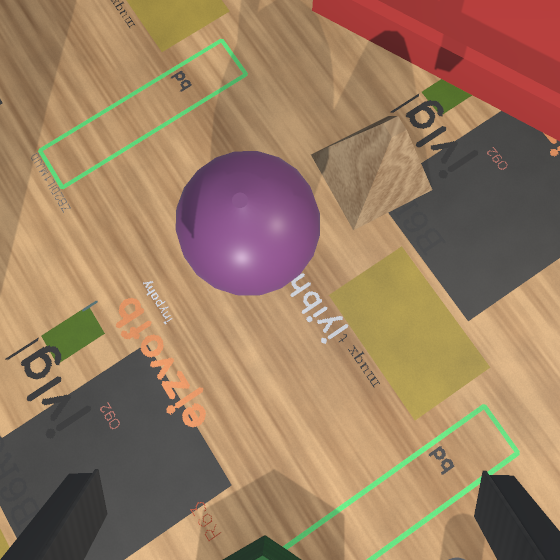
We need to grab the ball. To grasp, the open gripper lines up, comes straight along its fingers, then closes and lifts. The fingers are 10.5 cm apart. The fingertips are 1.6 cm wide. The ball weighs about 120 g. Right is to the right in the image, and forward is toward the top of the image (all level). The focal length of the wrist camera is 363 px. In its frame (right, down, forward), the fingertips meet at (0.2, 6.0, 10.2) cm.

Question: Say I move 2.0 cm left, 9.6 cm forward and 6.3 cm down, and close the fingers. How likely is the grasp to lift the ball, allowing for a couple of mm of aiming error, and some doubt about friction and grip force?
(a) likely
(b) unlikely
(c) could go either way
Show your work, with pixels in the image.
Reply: Open fingertips: (141, 226) and (355, 224)
Their height above the table: 4.5 cm
Way in: clear.
The fingers overlap it by 2.8 cm from their tips.
Width at the pads: 6.9 cm
Once gripped, the pads press on it about 10° from head-on.
Weight: about 120 g
Center of mass: (249, 225)
The pads can hold that.
Answer: a

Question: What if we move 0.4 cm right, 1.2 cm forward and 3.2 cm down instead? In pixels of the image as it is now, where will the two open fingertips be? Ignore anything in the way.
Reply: (158, 419) and (441, 420)

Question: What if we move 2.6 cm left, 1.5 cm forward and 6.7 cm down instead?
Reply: (122, 394) and (344, 394)

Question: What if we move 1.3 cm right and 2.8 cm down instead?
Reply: (176, 458) and (473, 459)
